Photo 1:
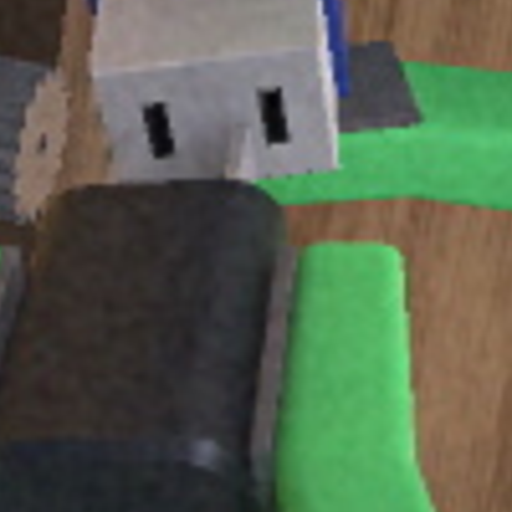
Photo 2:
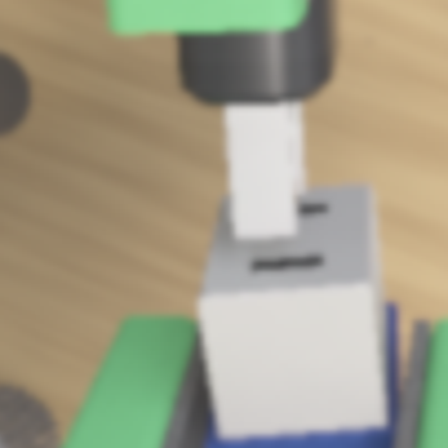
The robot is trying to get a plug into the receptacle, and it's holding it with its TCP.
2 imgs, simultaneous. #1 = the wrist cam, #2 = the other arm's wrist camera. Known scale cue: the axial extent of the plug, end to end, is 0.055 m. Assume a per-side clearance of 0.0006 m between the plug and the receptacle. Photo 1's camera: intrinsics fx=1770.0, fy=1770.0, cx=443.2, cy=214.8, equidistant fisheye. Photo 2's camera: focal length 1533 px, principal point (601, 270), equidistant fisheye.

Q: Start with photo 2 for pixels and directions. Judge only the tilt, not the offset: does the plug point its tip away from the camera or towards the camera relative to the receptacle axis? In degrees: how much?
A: towards, 5.2 degrees

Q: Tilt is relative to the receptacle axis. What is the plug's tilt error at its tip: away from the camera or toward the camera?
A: The tip is off by 5.2° toward the camera.

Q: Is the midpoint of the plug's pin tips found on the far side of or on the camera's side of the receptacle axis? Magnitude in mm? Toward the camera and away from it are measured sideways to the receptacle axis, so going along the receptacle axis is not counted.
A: far side, 3.6 mm

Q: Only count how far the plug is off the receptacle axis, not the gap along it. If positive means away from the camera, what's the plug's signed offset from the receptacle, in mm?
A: +3.6 mm

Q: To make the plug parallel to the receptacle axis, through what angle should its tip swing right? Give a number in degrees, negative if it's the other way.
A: +3.3

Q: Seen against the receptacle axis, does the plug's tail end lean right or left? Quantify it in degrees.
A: right, 3.3 degrees

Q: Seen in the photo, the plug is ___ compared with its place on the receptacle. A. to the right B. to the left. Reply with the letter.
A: B

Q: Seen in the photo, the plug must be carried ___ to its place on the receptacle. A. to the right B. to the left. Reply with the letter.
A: A

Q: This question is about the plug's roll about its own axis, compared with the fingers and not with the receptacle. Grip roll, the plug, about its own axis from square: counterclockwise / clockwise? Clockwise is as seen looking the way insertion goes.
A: counterclockwise

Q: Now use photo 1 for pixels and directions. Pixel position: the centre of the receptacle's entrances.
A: (216, 123)

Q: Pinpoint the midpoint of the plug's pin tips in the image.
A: (188, 148)

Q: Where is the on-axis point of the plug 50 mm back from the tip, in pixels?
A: (117, 475)

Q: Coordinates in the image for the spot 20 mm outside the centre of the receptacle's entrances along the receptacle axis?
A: (212, 242)

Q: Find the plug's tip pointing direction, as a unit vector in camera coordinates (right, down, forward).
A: [0.02, -0.61, 0.80]

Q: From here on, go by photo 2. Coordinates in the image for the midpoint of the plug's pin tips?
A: (271, 216)

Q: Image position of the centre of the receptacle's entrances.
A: (290, 236)

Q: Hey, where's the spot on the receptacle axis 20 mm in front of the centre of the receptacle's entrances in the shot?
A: (270, 56)

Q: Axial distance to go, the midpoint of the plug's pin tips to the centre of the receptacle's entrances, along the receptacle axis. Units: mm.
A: 0.9 mm

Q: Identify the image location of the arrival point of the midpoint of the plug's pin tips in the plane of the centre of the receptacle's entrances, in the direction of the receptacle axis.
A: (272, 223)

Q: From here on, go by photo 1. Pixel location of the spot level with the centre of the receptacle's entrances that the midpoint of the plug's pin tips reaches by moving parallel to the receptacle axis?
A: (189, 143)
